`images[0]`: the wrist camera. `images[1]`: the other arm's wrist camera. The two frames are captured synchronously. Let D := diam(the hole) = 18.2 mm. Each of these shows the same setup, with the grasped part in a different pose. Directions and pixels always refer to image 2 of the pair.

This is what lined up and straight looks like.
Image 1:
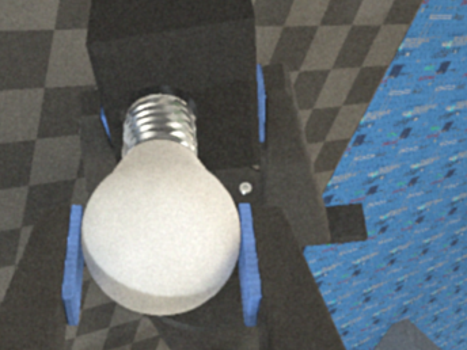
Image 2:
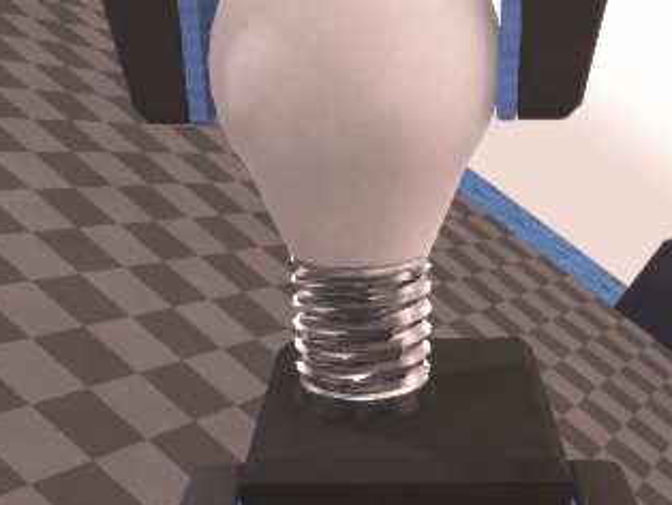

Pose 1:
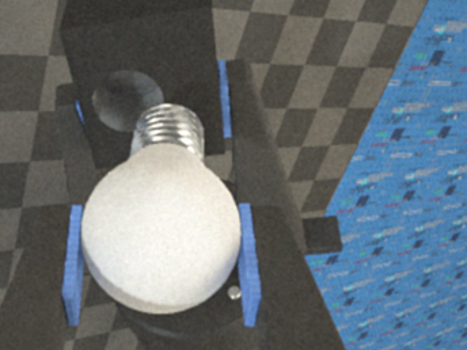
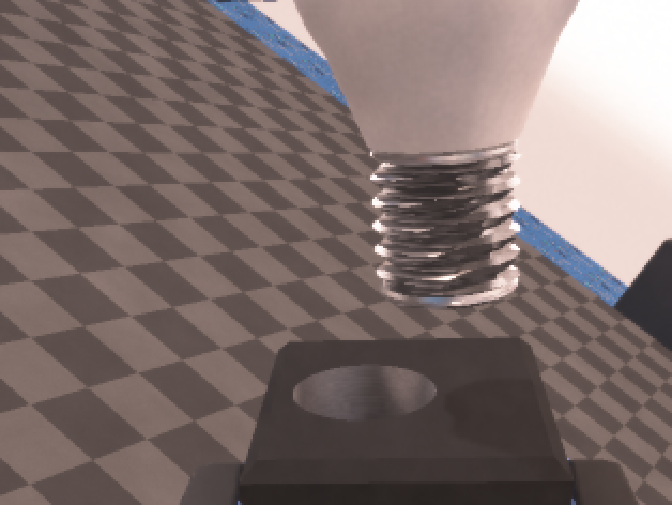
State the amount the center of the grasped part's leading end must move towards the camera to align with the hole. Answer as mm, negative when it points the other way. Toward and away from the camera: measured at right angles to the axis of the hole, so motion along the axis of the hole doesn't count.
-1.6
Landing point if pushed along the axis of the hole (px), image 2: (446, 394)
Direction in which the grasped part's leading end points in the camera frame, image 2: [0.08, 0.88, 0.47]

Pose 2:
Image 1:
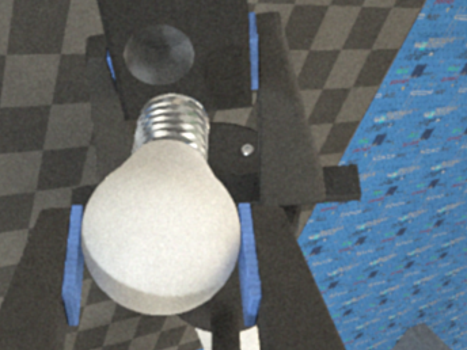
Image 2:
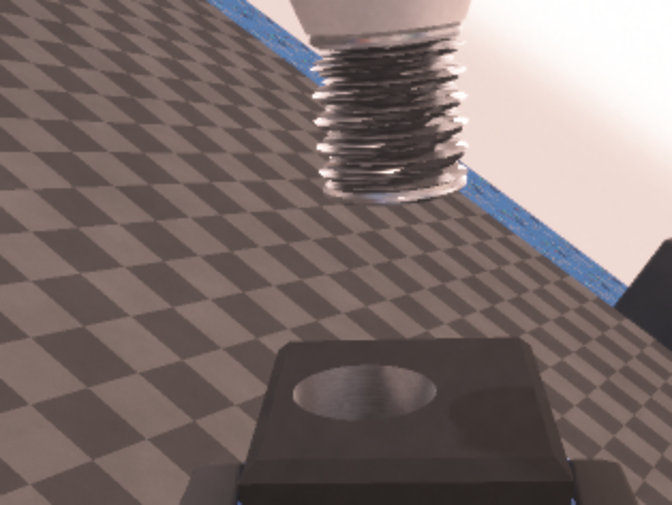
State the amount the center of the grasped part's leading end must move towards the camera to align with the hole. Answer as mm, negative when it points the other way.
-1.8
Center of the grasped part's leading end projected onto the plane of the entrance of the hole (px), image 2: (397, 395)
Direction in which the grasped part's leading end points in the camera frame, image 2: [0.09, 0.87, 0.48]

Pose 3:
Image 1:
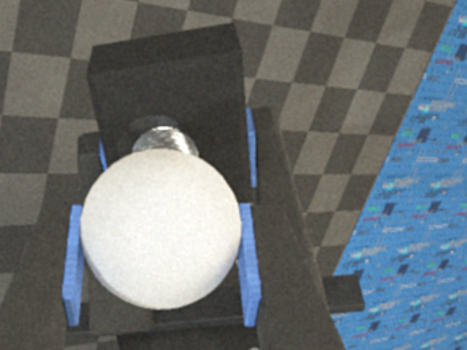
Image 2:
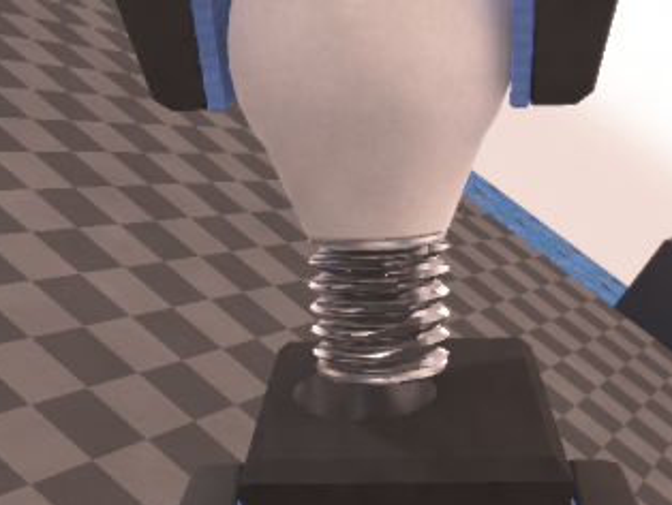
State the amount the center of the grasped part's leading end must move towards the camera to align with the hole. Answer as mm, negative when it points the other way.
-1.1
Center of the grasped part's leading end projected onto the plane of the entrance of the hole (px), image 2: (381, 394)
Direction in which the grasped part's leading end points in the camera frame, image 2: [0.05, 0.92, 0.38]

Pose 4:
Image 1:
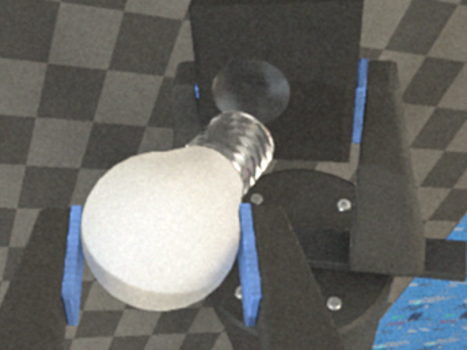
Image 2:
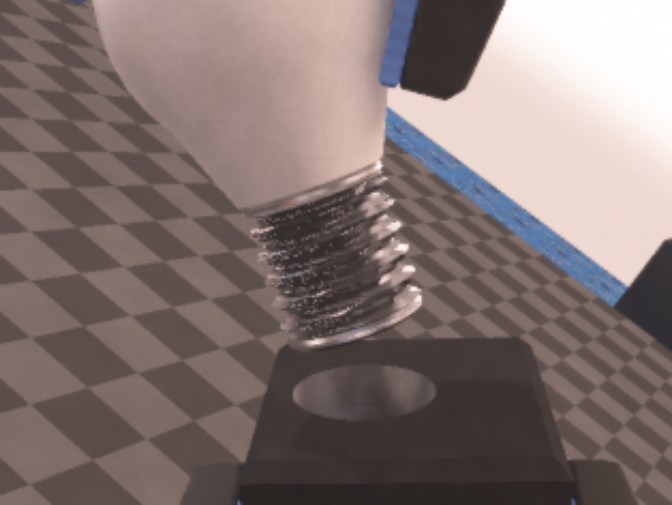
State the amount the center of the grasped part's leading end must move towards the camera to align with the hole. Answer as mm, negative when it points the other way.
-6.1
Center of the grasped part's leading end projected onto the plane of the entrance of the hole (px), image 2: (358, 410)
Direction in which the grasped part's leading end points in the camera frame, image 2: [0.31, 0.87, 0.37]

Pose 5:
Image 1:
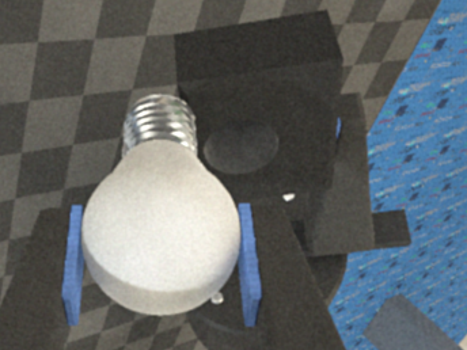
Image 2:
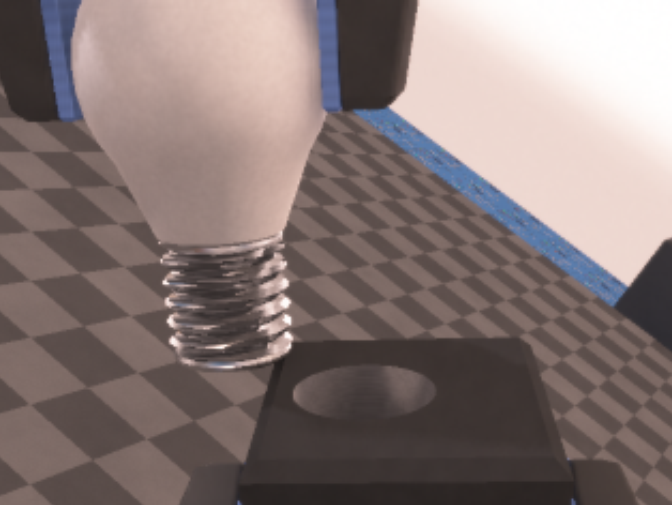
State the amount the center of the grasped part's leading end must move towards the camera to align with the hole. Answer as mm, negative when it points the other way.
15.0
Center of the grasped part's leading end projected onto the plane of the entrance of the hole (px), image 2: (233, 357)
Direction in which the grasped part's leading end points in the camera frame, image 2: [0.05, 0.89, 0.45]
